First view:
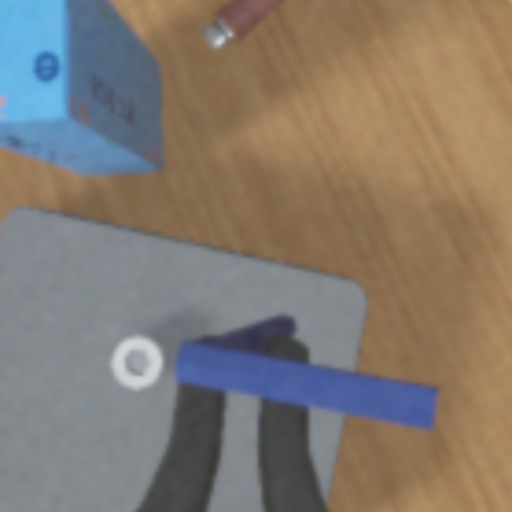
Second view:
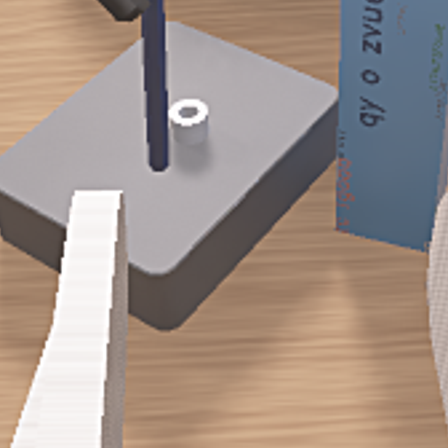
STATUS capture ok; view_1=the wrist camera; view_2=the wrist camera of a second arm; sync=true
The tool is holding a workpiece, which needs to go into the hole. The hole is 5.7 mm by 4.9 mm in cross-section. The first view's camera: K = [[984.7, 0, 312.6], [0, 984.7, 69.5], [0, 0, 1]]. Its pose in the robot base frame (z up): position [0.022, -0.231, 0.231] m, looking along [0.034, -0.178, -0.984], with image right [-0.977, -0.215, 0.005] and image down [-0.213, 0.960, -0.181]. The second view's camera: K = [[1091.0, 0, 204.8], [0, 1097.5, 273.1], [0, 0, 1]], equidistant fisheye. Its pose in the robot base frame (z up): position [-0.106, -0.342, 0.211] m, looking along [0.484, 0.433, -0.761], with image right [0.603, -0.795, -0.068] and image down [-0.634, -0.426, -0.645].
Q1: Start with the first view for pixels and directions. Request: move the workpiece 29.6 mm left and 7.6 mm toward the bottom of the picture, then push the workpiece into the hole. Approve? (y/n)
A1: No. Tilt the workpiece's tail end 6.0° right, pivoting on its tip. Roll it 2.8° clockwise, as seen from its tail end. Then make that move, and push it straight in.
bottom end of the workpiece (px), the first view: (285, 327)
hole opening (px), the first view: (137, 362)
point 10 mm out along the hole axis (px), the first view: (128, 368)
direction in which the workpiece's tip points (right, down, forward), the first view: [0.10, 0.20, 0.98]
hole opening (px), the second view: (188, 111)
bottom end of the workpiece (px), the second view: (159, 166)
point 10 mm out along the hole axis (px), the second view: (185, 81)
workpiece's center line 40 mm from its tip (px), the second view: (152, 14)
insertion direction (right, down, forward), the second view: [0.07, 0.65, 0.76]
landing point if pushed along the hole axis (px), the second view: (163, 198)
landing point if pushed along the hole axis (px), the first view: (286, 323)
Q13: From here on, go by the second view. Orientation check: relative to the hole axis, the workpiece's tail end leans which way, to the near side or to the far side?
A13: far side
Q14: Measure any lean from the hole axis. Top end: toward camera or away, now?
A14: away
